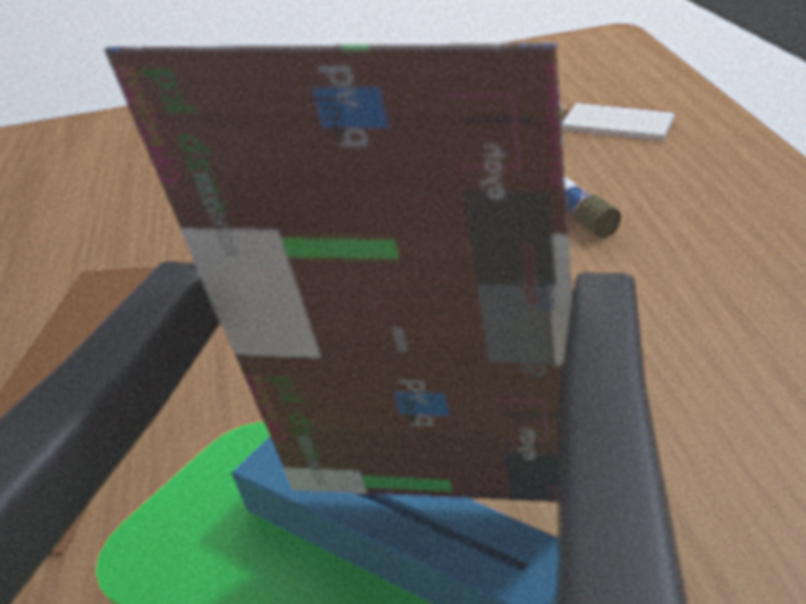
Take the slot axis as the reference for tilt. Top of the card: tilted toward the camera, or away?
Toward
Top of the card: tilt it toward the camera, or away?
Away
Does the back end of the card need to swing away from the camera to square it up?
Yes
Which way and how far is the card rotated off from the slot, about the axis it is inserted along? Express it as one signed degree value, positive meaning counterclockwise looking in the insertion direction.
+22.2°
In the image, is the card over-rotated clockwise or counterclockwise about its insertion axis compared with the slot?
counterclockwise
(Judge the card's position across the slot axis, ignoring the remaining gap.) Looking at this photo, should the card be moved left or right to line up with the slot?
It should be moved left.
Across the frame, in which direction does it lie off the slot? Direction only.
right
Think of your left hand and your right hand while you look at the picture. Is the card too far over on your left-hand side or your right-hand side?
It's too far over on the right-hand side.
